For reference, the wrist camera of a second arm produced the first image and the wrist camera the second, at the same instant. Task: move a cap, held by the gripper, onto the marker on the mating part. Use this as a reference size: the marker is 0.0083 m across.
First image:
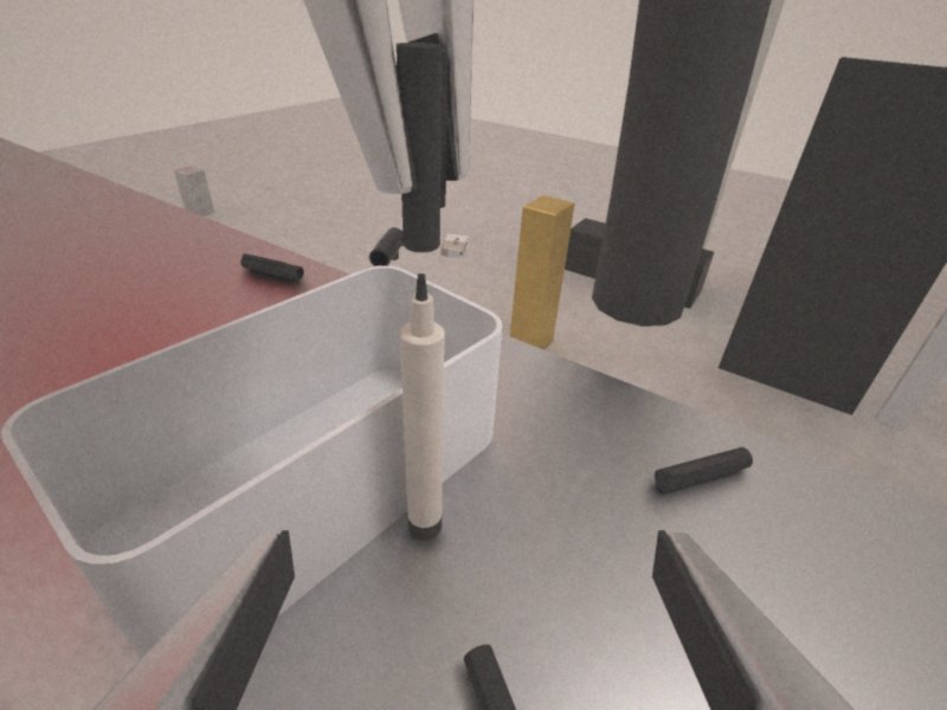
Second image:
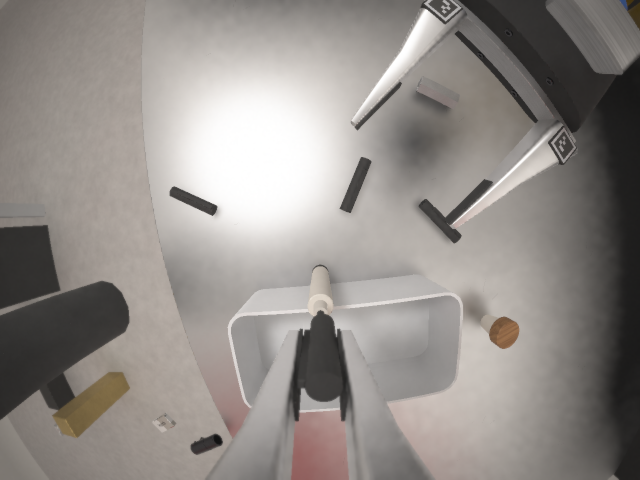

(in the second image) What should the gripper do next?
Shift the cap 1 mm to the left and 1 mm further from the camera. Then guide it straight on.

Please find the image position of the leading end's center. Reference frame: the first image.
(421, 245)

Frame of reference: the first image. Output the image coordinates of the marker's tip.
(421, 274)

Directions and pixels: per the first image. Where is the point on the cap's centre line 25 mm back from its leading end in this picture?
(420, 159)

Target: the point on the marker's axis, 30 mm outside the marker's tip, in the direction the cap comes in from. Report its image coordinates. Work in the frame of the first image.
(419, 178)

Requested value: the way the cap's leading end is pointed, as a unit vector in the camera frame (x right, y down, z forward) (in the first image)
[-0.04, 0.81, 0.58]

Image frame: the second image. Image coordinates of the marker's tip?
(320, 319)

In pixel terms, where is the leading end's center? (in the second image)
(322, 324)

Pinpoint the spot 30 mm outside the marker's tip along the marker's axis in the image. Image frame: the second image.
(320, 344)

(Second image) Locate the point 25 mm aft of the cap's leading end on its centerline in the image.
(323, 347)

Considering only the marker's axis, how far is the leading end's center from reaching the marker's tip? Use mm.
11 mm

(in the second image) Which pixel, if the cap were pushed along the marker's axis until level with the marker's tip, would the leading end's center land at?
(322, 316)

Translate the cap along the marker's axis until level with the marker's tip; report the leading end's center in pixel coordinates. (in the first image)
(422, 277)

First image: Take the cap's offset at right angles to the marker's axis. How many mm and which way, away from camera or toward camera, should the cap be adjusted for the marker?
2 mm away from the camera.

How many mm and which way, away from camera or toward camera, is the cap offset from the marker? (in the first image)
2 mm toward the camera.
